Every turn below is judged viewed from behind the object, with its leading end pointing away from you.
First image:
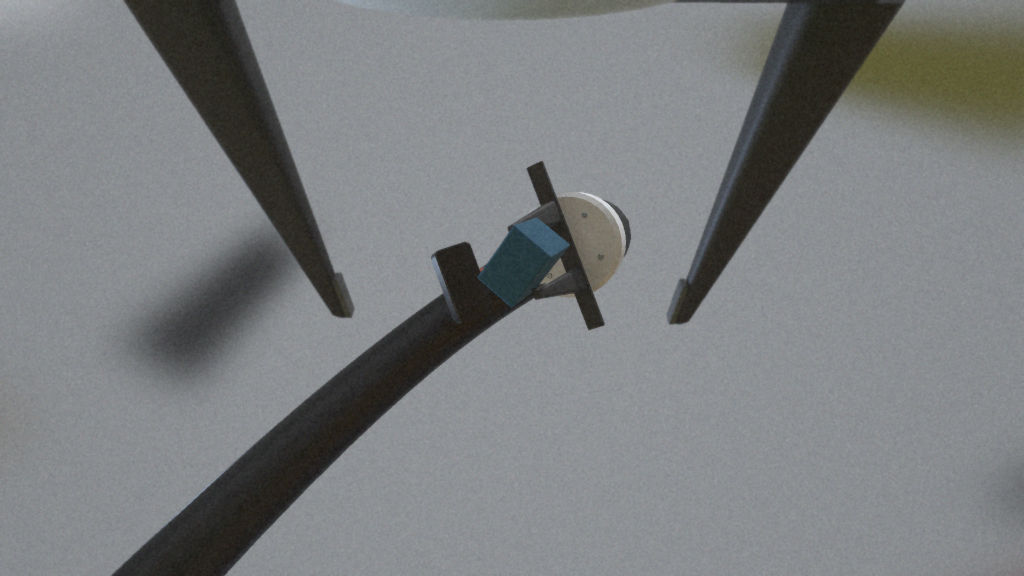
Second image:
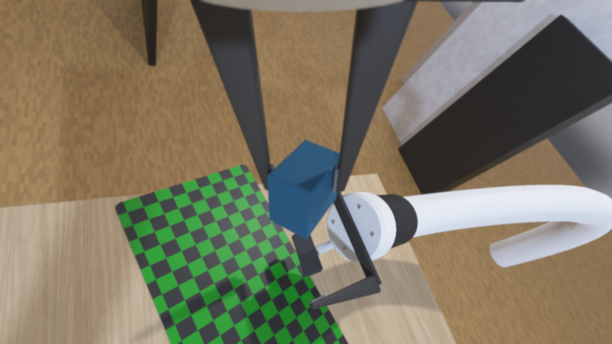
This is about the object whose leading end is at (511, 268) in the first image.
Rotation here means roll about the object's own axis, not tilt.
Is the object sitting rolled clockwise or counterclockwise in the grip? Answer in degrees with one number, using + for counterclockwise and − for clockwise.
-29

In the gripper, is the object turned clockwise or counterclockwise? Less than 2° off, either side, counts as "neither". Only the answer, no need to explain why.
Clockwise
